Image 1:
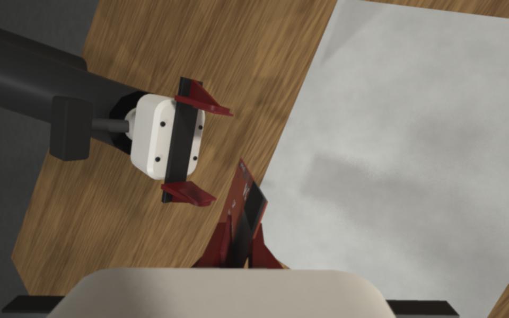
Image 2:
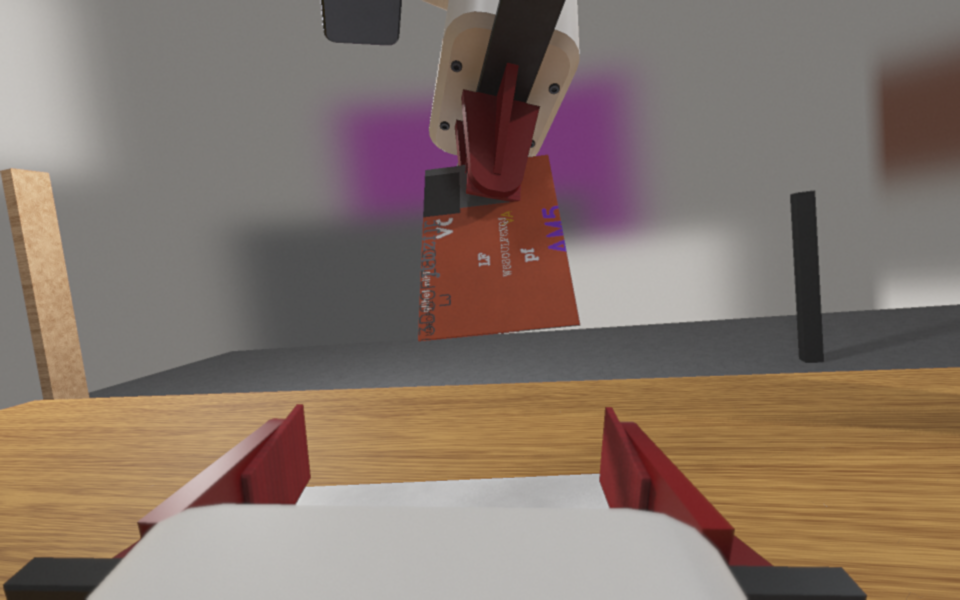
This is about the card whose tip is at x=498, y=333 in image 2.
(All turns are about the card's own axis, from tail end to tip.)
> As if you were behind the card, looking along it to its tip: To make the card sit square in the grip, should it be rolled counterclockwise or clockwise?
counterclockwise

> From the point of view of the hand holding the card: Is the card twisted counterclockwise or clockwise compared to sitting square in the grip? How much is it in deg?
clockwise, 19°

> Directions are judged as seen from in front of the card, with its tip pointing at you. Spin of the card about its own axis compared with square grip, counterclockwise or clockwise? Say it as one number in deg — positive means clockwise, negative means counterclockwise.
-19

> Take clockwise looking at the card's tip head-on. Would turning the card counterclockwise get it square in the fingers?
no
